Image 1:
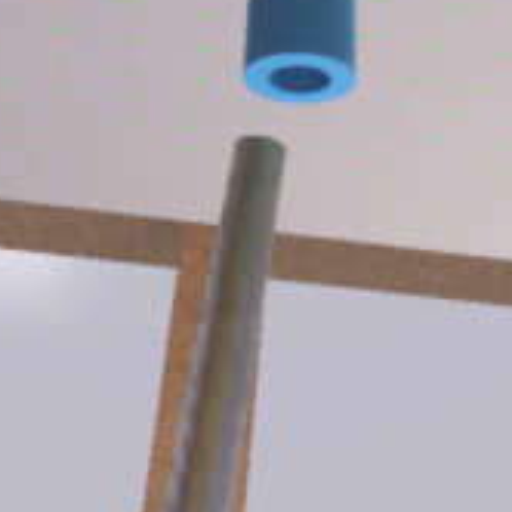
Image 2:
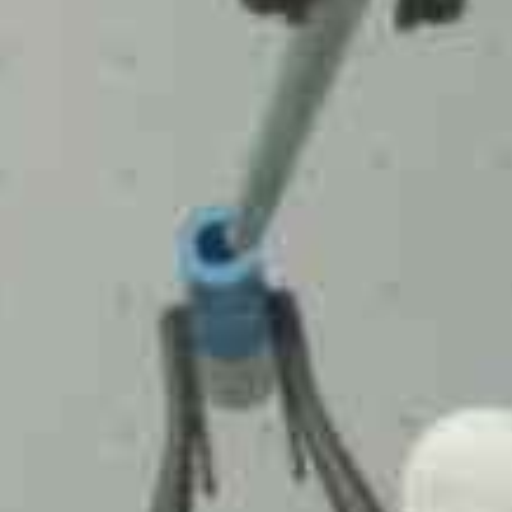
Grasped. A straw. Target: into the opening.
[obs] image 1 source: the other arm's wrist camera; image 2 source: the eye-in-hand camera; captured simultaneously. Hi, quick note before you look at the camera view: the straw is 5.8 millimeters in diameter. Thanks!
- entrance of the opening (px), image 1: (299, 80)
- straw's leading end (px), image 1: (260, 148)
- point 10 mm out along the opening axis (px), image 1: (297, 159)
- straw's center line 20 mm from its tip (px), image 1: (228, 331)
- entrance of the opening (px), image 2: (217, 243)
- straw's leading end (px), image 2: (244, 234)
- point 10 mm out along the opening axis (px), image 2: (214, 221)
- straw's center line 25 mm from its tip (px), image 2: (261, 189)
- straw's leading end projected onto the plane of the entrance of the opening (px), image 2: (246, 256)
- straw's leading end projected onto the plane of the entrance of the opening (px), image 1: (265, 67)
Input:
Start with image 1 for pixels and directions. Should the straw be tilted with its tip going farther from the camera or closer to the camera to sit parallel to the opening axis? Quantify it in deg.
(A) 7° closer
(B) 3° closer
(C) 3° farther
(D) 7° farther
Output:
A
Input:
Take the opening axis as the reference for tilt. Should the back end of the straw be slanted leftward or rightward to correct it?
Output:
It should be slanted rightward.
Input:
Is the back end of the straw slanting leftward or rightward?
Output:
It slants leftward.
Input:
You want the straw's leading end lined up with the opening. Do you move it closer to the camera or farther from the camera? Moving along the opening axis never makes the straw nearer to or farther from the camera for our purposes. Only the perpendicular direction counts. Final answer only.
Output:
farther
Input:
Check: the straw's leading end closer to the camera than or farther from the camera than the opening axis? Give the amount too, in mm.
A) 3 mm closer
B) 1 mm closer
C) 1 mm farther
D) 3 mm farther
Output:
A
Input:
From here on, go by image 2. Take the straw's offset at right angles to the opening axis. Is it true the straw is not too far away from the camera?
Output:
Yes
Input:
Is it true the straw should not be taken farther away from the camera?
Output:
No
